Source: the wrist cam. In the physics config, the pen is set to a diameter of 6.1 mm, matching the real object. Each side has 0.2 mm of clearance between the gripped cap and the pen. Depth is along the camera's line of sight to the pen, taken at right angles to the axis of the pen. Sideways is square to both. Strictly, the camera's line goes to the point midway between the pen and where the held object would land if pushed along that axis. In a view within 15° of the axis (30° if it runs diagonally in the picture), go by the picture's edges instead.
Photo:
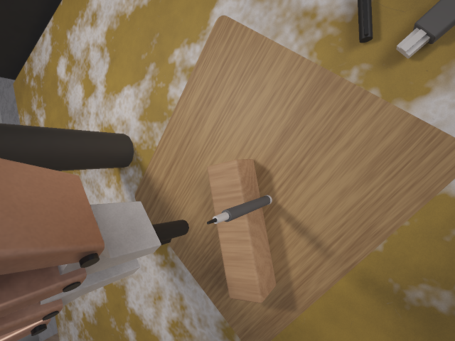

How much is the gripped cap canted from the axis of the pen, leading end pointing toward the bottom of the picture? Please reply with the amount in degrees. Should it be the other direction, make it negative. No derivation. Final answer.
4
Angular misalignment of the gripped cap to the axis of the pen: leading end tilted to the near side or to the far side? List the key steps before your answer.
If it were straight, the gripped cap would be seen about 47° from end-on
It's seen about 32° from end-on
Its tail end leans 47 - 32 = 15° to the near side, so its leading end points to the far side
Answer: far side
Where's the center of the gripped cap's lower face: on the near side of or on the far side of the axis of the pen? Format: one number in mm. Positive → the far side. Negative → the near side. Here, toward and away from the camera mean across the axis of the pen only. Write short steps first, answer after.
Leading end at (182, 227), pen at (207, 223)
Gap along the axis ≈ 22.1 mm
Pushed straight on, it lands at (205, 219)
Its miss has a component of 1.3 px to the far side
Scale that way ≈ 1.1 px/mm
Offset = 1.3 / 1.1 = 1.2 mm
Answer: 1.2
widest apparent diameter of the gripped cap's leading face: 16 px
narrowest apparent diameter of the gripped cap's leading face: 13 px
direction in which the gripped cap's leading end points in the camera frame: [0.35, 0.11, 0.93]
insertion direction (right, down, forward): [0.55, -0.05, 0.83]
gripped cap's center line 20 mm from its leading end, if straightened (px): (156, 236)
